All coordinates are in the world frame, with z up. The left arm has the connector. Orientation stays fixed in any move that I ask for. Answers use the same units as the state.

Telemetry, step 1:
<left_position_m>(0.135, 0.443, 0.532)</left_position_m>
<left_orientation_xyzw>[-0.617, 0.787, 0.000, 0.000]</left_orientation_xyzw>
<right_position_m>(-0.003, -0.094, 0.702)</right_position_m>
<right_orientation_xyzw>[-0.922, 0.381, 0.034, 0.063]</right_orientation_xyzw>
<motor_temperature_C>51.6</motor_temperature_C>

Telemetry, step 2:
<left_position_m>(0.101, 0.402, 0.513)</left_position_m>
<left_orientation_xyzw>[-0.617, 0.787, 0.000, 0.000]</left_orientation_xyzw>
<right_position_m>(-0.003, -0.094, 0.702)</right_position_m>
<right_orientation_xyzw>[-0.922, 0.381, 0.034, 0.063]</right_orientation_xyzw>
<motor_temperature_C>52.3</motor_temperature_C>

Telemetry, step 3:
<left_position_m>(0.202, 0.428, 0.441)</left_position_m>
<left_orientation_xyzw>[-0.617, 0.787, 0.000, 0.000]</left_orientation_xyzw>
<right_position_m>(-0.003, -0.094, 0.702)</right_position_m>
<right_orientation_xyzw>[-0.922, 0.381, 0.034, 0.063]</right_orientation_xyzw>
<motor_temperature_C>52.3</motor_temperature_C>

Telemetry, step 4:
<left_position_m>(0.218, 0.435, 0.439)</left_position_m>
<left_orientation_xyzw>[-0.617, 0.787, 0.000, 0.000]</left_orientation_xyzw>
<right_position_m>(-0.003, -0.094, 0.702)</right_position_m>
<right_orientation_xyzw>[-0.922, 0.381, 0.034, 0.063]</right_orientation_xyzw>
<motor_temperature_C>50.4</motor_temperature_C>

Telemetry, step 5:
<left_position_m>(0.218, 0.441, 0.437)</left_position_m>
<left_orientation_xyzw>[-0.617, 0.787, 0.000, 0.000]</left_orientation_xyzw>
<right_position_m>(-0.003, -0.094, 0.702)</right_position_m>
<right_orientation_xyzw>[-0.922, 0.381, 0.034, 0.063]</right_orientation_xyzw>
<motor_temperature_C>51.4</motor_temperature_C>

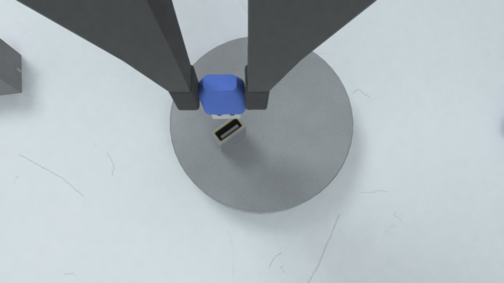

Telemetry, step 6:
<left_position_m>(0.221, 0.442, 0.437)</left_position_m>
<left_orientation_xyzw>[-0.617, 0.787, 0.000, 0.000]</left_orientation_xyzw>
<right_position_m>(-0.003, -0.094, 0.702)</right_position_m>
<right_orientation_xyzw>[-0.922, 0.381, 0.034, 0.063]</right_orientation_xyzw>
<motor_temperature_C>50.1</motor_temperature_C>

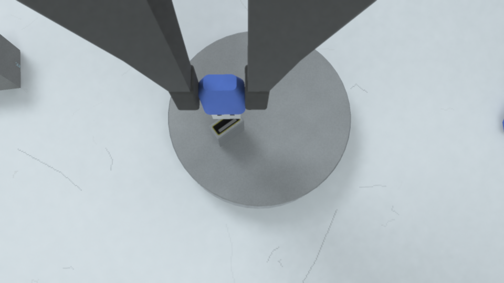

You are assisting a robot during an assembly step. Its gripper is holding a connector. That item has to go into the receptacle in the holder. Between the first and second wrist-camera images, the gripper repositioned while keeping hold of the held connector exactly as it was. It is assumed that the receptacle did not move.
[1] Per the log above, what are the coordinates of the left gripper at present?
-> (0.221, 0.442, 0.437)

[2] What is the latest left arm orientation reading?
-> [-0.617, 0.787, 0.000, 0.000]
